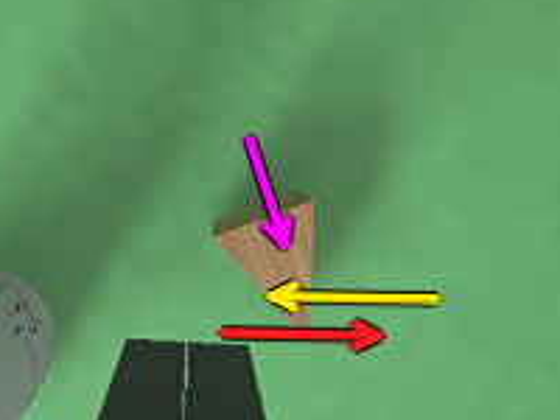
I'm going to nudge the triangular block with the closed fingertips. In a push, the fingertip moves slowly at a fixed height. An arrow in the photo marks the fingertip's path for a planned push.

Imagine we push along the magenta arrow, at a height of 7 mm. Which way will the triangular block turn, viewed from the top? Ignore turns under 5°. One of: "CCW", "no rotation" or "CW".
CW

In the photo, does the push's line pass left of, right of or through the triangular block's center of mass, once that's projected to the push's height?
Right of it

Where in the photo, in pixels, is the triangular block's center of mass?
(273, 250)

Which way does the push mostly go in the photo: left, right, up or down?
down

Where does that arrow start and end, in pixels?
From (249, 139) to (284, 243)
